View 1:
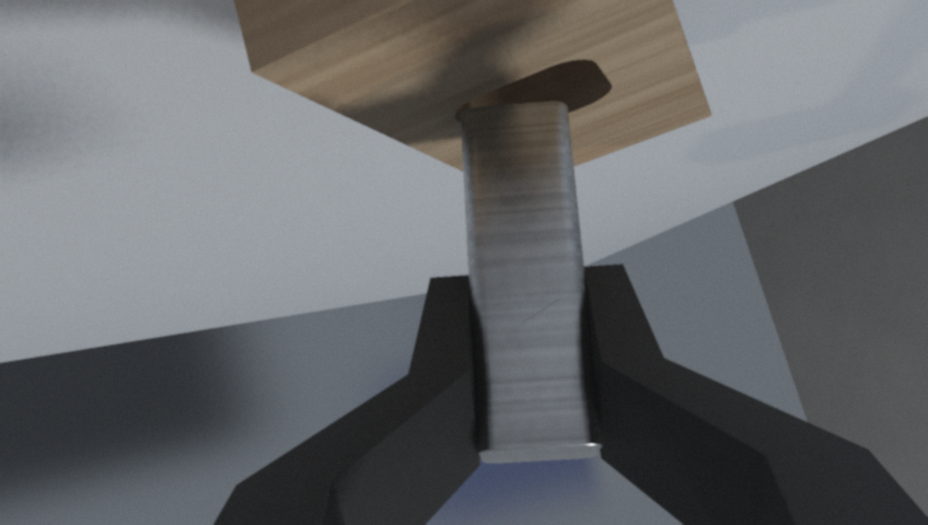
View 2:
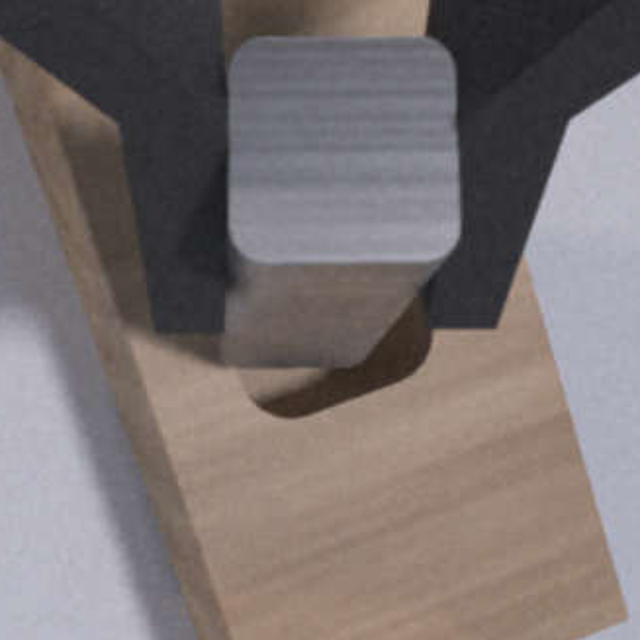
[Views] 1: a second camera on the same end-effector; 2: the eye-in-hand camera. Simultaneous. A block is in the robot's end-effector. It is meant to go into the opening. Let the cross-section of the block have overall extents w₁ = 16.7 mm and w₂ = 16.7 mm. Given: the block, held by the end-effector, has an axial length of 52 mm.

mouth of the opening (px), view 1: (535, 101)
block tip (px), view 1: (514, 130)
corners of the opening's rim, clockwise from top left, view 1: (442, 111), (587, 51), (618, 93), (493, 142)
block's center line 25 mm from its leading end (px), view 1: (525, 276)
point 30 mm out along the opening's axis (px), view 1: (588, 276)
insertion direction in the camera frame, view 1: [-0.26, -0.95, 0.17]
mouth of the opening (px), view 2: (322, 299)
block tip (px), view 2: (292, 292)
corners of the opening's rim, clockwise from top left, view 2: (191, 231), (386, 165), (446, 364), (258, 434)
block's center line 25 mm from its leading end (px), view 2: (312, 237)
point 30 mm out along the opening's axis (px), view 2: (419, 294)
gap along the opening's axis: 3.9 mm
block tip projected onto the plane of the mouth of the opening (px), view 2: (282, 293)
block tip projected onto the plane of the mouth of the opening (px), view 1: (508, 108)

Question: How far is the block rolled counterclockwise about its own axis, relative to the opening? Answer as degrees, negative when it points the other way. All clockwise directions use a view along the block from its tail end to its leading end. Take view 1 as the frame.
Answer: -19

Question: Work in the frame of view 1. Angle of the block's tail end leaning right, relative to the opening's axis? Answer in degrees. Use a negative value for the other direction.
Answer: -11

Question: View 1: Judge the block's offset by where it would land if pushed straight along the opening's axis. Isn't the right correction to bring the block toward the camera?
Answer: No

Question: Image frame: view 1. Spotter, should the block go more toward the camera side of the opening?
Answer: No

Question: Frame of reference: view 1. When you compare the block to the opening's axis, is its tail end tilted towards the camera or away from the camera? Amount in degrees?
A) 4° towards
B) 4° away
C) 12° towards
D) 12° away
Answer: C

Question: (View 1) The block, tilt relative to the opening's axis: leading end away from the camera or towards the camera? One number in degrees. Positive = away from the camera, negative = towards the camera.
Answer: +12

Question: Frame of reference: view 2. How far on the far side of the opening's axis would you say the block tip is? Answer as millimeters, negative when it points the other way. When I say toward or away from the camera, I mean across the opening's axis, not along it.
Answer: -4.6

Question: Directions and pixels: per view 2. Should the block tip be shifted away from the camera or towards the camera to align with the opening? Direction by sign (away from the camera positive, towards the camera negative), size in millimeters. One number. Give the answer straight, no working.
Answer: +4.6
